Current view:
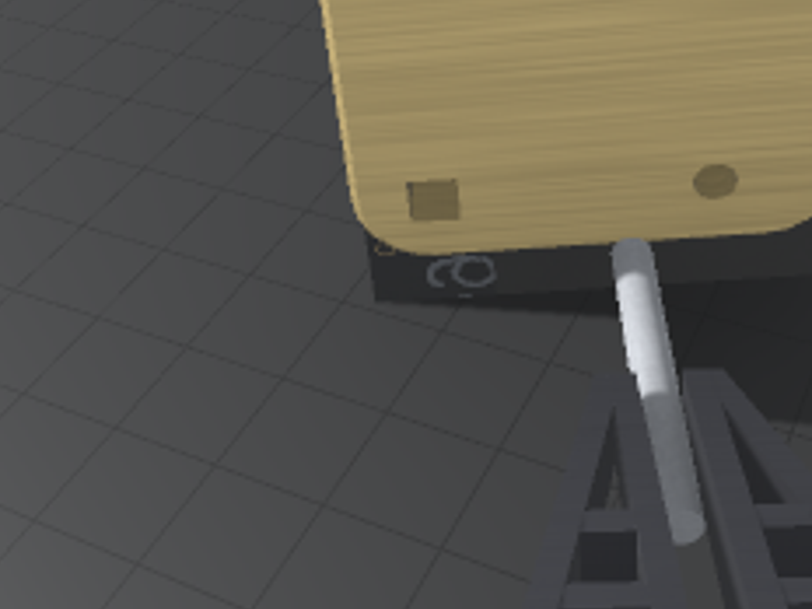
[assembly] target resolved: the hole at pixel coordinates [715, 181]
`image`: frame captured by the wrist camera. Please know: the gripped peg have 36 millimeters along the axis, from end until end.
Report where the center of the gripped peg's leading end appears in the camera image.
[631, 253]
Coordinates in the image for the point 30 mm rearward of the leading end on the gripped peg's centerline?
[669, 469]
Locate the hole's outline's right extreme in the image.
[737, 177]
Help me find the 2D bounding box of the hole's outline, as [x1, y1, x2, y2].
[693, 163, 737, 199]
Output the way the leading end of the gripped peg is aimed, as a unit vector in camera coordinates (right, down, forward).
[0.02, -0.49, 0.87]
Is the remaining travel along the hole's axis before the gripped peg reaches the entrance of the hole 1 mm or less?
yes
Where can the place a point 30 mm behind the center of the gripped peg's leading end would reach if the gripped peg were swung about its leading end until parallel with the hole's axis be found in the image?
[669, 469]
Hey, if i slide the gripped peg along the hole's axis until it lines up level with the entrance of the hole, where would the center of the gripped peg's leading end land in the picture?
[631, 252]
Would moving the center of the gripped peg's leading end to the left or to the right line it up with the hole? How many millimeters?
right, 10.4 mm
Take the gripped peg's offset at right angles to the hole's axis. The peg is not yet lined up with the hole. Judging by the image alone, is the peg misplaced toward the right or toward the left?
Toward the left
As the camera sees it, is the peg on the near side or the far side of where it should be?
the far side
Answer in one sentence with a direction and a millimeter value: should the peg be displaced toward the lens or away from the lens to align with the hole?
It should be displaced 7.3 mm toward the lens.
